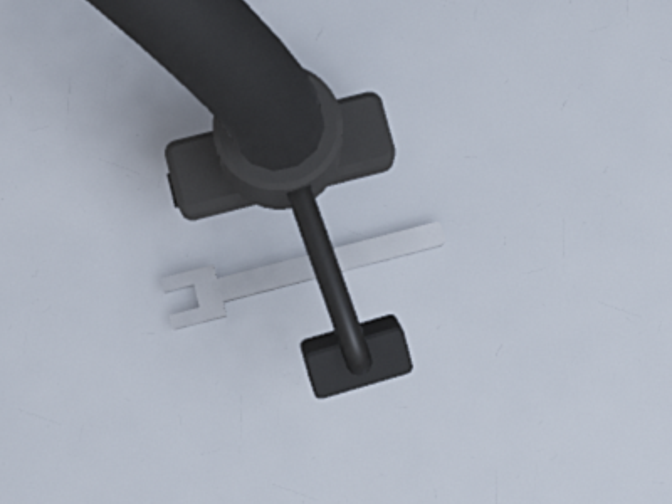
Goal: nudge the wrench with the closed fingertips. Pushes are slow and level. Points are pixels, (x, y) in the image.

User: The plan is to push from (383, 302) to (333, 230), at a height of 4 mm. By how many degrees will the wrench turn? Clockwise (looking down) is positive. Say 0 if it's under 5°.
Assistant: -24
